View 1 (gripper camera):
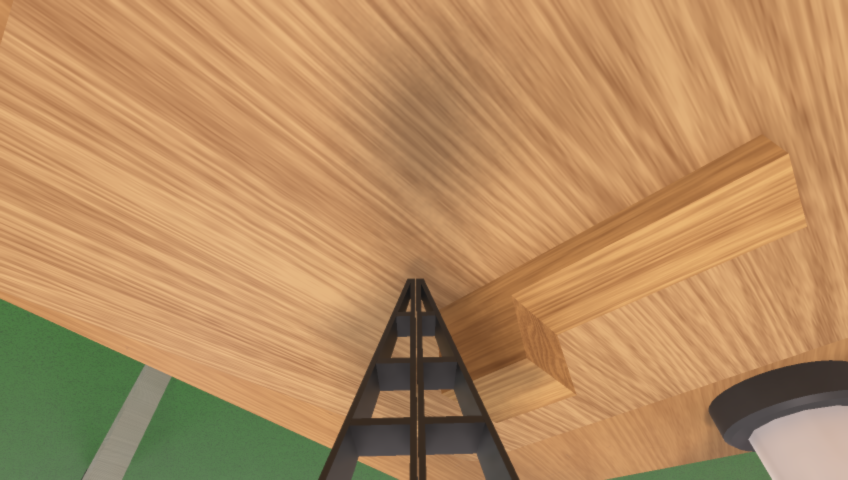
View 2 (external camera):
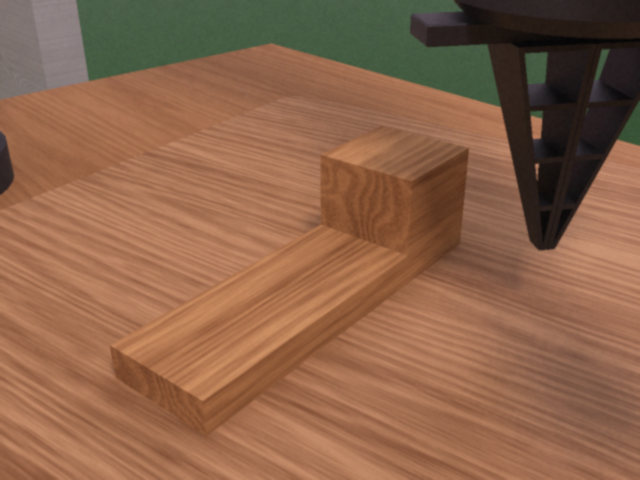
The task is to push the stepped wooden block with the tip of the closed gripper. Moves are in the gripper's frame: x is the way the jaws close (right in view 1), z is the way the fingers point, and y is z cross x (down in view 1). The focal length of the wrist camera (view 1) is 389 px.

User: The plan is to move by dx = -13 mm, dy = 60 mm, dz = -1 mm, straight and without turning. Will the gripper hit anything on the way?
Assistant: No

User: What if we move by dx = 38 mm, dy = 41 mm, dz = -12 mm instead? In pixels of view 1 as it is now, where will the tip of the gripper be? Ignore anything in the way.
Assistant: (511, 373)

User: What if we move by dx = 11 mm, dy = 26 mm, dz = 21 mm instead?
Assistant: (440, 285)
